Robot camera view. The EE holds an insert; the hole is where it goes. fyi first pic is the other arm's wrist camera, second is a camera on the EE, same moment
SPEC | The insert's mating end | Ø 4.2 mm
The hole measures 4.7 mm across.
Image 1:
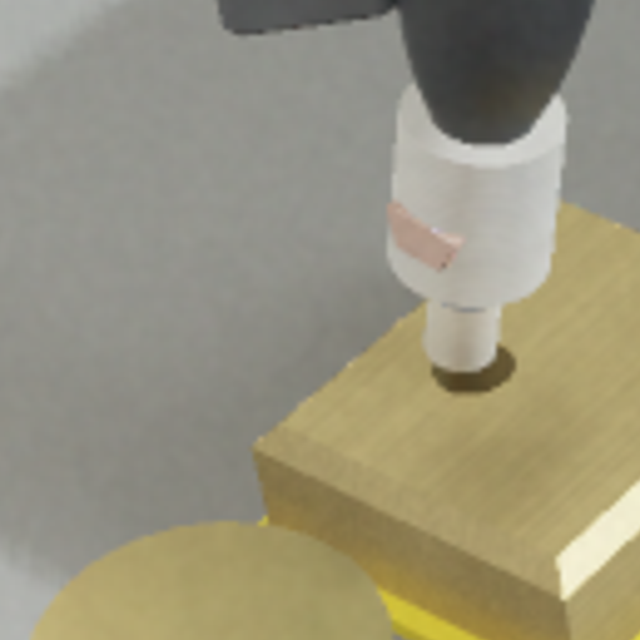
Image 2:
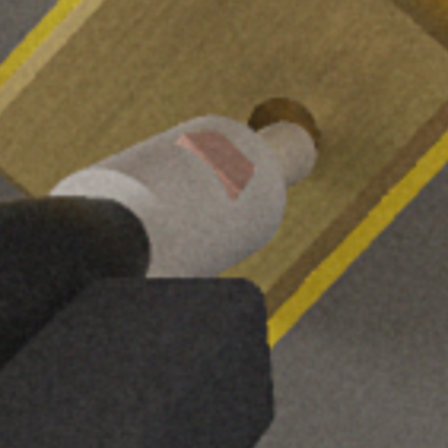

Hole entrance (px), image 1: (474, 366)
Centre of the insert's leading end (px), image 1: (460, 349)
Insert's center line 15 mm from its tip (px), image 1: (480, 142)
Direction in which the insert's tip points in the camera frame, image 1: [-0.06, 0.76, 0.64]
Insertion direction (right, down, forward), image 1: [0.15, 0.77, 0.63]
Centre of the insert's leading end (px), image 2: (289, 151)
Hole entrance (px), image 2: (281, 133)
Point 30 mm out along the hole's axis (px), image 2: (36, 334)
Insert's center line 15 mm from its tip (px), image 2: (130, 234)
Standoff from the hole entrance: 0.6 mm
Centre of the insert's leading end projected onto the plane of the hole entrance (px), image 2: (292, 148)
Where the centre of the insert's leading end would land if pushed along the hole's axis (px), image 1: (461, 357)

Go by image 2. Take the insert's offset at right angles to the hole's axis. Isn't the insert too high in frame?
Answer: No

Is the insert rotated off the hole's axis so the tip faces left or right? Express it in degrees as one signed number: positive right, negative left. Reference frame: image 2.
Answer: 12

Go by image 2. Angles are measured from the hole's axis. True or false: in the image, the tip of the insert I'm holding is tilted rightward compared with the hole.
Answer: True

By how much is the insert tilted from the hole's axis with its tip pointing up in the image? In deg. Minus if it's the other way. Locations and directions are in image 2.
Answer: -1

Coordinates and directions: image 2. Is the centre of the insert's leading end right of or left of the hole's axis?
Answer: Right
